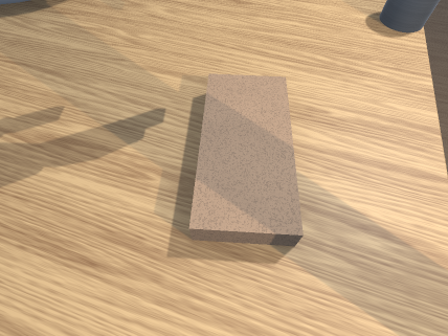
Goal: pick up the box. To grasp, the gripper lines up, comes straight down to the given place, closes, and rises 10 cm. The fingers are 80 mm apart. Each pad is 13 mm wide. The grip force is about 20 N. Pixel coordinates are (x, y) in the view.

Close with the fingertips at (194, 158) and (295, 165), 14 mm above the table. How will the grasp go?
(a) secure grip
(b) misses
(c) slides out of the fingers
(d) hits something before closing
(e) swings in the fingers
a
